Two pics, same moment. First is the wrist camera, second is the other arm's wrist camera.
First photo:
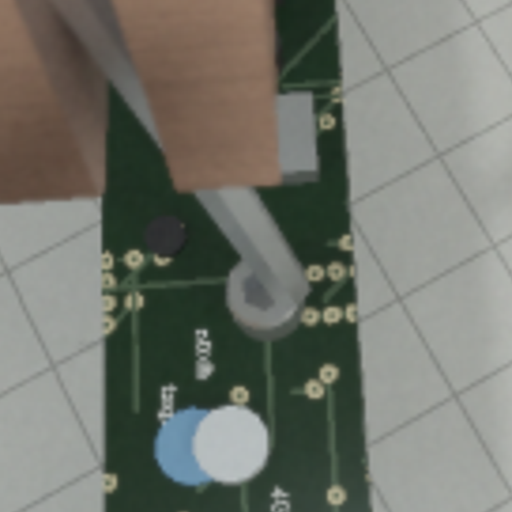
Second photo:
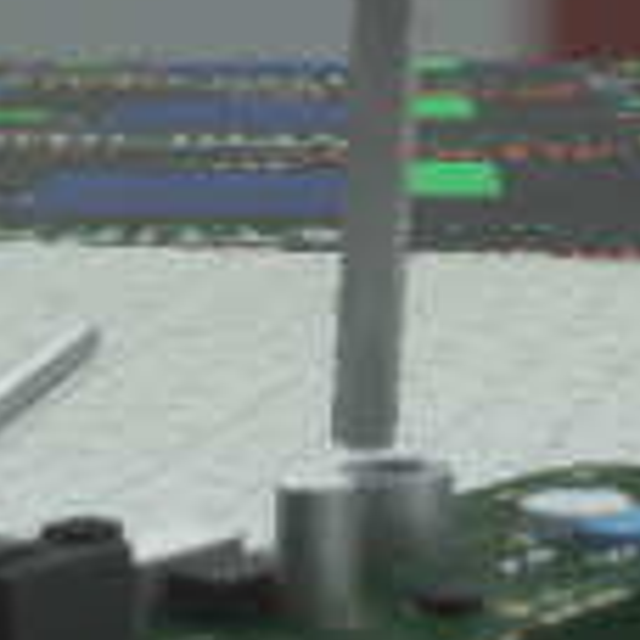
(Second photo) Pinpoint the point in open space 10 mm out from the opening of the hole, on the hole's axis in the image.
(391, 318)
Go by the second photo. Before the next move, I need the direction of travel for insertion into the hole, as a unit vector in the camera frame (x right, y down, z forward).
[-0.01, 0.96, 0.28]
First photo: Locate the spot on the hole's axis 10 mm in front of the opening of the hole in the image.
(254, 263)
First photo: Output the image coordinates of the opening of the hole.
(263, 289)
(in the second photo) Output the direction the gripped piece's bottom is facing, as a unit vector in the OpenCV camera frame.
[-0.08, 0.94, 0.32]
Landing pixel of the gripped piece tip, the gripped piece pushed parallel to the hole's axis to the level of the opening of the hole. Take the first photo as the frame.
(291, 290)
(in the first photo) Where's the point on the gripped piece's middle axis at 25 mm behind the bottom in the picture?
(245, 221)
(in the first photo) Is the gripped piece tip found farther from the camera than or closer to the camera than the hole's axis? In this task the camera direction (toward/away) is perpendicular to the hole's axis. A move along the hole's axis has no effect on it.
closer
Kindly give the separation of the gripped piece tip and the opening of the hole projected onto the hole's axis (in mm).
1.0
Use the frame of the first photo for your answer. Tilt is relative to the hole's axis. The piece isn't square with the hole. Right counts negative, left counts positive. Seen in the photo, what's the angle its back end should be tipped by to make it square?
-5°
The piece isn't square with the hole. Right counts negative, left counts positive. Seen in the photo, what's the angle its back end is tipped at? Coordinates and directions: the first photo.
5°
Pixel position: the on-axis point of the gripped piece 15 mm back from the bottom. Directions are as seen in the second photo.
(375, 225)
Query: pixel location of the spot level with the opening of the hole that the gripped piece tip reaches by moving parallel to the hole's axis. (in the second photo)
(363, 460)
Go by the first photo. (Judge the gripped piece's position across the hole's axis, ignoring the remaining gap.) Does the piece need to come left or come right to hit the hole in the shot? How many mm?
Left, 2.8 mm
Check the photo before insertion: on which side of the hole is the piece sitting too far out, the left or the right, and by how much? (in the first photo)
The right, 2.8 mm
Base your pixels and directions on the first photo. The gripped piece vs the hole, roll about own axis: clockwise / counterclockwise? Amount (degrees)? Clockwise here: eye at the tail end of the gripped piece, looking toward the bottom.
16° counterclockwise
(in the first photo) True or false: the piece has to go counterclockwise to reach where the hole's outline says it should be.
False.
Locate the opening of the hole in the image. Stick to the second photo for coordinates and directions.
(394, 466)
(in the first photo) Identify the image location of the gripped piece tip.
(290, 287)
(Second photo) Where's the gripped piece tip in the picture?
(362, 445)
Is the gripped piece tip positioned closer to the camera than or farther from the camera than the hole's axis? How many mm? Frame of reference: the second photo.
2.1 mm farther
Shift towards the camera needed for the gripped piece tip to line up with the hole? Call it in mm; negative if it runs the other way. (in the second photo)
2.1
